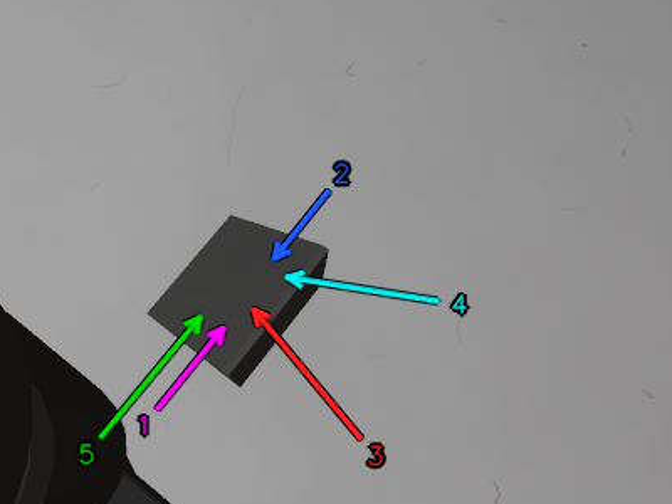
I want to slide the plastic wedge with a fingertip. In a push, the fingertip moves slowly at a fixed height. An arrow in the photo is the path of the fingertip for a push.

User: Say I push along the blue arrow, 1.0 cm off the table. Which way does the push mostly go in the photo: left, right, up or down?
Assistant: down

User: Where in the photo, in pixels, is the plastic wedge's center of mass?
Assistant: (245, 300)

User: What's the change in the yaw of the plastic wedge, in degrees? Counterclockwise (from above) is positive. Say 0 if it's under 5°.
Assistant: 0
